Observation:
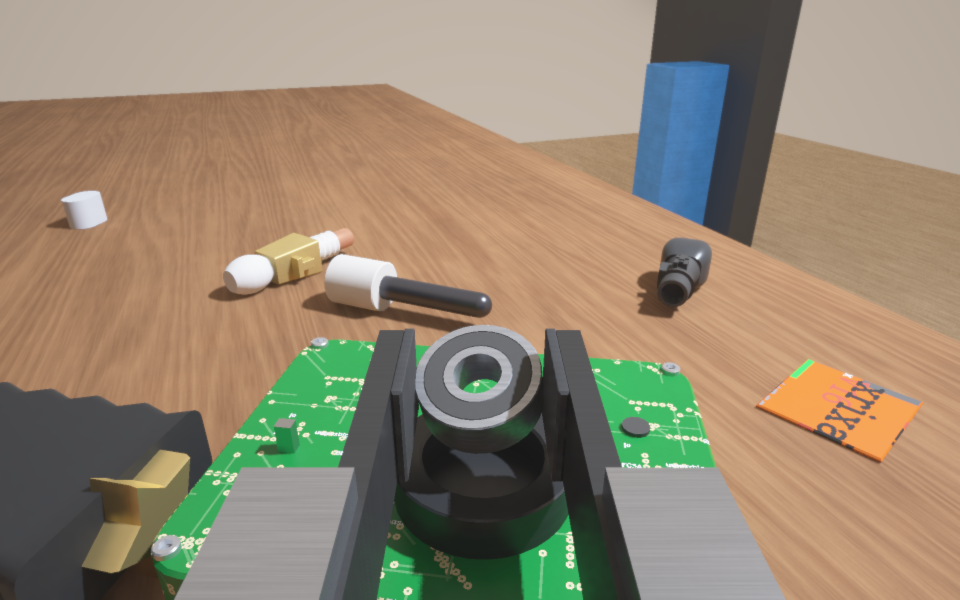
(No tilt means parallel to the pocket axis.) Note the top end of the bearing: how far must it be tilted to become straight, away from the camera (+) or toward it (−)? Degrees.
20°
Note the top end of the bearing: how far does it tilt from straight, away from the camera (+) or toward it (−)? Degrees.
-20°
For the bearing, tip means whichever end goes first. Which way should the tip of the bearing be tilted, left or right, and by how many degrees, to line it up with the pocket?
Left, 7 degrees
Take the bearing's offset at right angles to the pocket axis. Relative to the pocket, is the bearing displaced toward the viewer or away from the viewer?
Away from the viewer
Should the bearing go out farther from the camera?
No
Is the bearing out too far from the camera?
Yes
